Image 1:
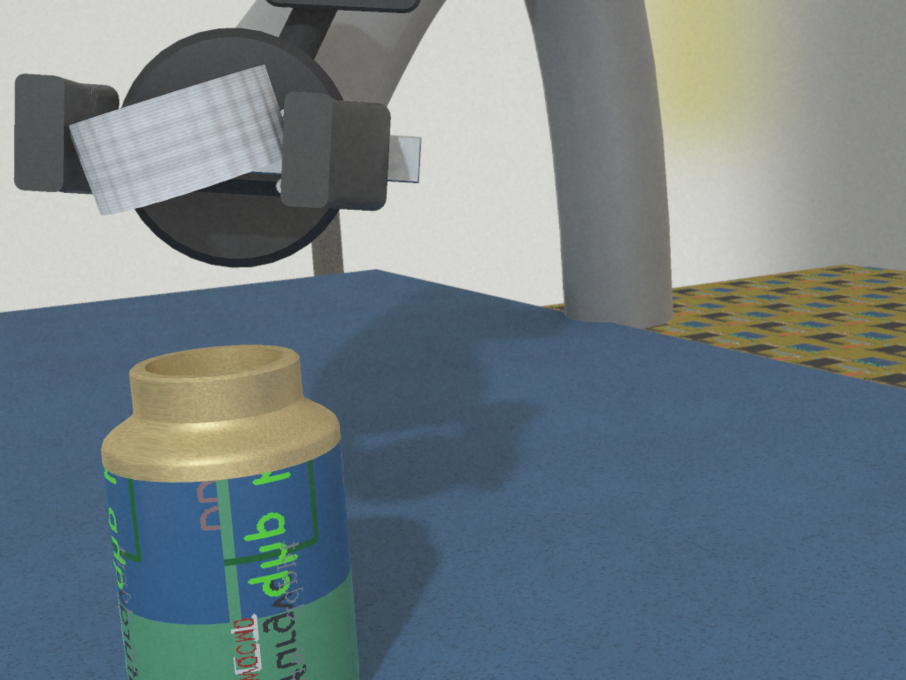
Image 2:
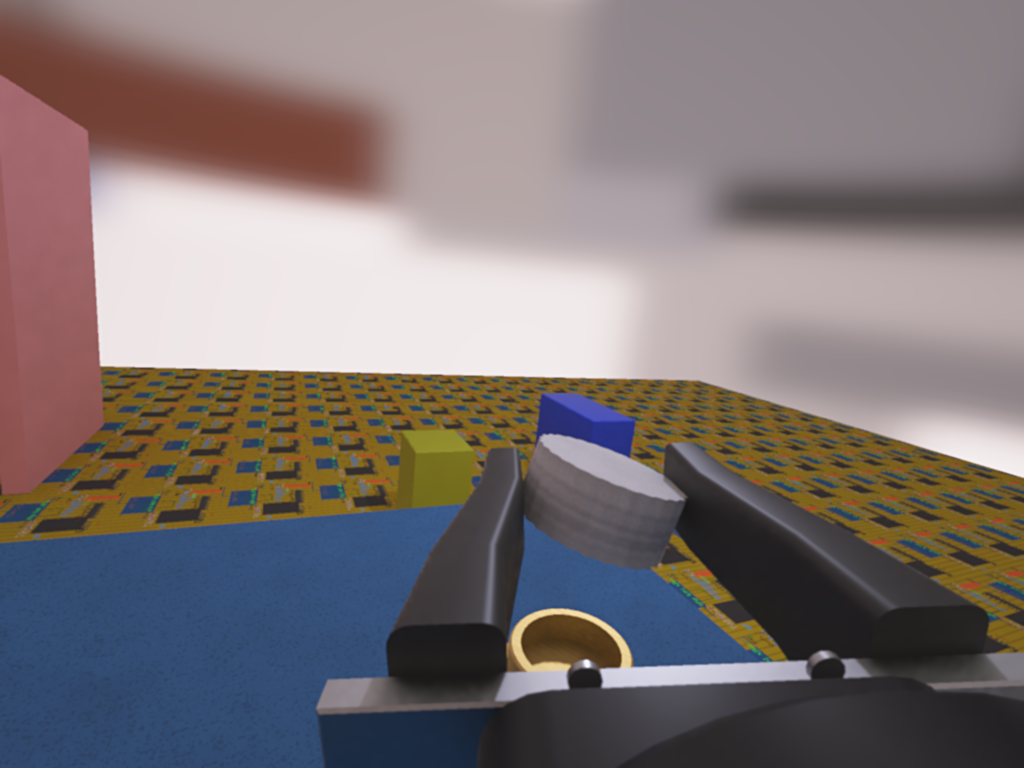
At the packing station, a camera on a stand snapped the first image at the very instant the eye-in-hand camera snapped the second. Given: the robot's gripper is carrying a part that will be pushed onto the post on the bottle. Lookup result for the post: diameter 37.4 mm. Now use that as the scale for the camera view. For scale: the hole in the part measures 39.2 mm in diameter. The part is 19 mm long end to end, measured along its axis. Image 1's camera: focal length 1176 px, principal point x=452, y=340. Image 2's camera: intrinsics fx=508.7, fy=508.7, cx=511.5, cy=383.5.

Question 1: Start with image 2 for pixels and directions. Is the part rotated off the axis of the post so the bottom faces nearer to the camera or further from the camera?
Nearer
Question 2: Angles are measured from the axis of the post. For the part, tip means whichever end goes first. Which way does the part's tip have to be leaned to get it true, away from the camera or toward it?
Away
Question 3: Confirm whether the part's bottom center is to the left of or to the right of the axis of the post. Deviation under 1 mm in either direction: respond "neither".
neither
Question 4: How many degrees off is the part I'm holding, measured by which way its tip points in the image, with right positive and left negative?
-13°
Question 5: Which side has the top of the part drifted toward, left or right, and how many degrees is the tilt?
Right, 13°
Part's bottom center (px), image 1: x=198, y=182
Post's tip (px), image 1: x=215, y=360
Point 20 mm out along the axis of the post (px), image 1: x=206, y=271
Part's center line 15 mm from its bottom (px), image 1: x=174, y=115
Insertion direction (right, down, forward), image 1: [0.06, 0.98, 0.18]
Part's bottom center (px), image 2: x=587, y=526
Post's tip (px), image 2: x=570, y=646
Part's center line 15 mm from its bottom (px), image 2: x=606, y=478
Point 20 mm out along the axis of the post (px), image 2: x=579, y=587
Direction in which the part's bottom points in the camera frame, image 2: [-0.34, 0.93, 0.12]
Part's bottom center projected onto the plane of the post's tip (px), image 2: x=570, y=646
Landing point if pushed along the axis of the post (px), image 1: x=216, y=360
